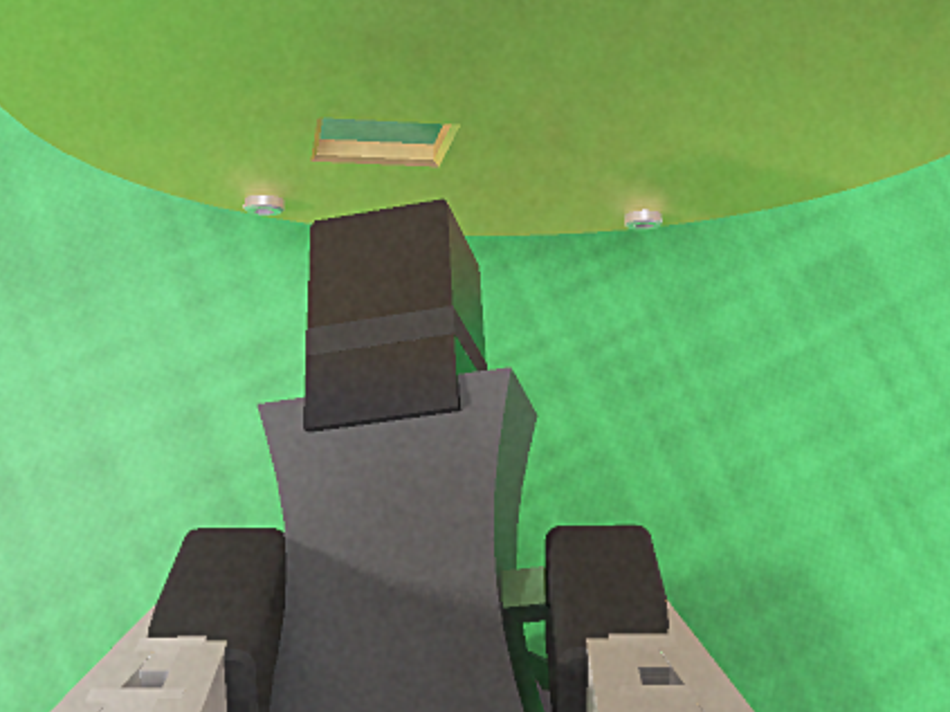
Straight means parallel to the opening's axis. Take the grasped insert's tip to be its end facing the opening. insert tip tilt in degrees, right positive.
-2
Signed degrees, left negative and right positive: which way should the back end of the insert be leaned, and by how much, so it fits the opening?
-2°
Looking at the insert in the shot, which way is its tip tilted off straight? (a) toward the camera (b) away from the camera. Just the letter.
b
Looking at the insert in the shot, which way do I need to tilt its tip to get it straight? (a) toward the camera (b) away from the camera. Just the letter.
a
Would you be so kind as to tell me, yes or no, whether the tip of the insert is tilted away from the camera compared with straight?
Yes
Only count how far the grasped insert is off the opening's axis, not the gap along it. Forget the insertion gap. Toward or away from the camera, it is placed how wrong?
Too much toward the camera
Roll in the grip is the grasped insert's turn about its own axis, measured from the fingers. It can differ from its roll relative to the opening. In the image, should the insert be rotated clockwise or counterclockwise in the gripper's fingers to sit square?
clockwise
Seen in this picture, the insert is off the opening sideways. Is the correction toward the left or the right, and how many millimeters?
Toward the left, 2 mm
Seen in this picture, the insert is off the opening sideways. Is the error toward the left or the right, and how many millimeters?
Toward the right, 2 mm
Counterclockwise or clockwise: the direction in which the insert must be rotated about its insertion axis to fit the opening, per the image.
clockwise
